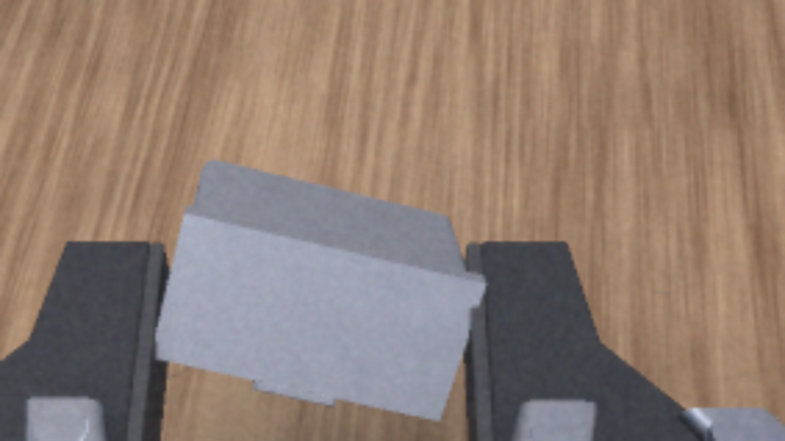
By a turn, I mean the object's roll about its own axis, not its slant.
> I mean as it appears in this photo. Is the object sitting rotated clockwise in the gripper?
Yes
